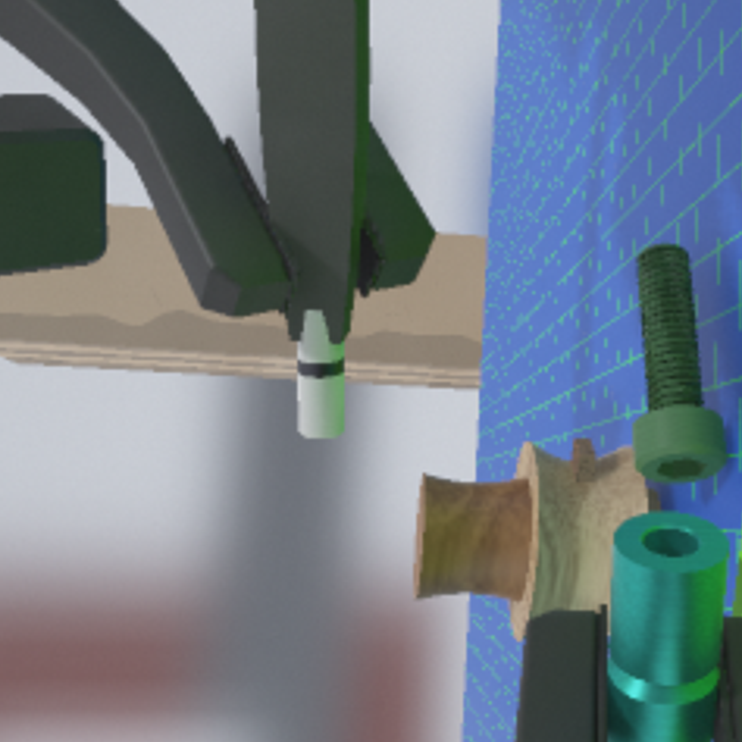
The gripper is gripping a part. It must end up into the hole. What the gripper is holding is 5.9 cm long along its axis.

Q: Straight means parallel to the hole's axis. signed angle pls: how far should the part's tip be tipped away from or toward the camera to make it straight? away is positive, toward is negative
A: +3°

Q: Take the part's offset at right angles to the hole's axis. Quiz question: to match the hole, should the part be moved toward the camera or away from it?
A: Toward it

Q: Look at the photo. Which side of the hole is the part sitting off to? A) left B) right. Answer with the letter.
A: A

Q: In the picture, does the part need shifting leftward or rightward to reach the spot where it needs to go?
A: It needs shifting rightward.

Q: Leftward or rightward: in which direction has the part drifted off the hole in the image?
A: Leftward
